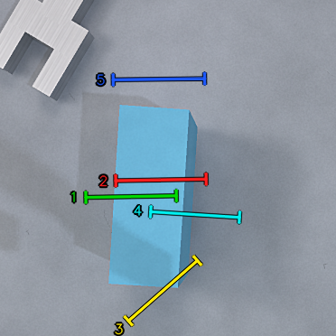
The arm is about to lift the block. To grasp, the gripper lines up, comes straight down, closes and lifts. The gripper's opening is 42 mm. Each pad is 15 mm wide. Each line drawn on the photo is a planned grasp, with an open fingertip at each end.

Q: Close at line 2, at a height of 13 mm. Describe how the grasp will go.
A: It's held firmly, and lifts cleanly.
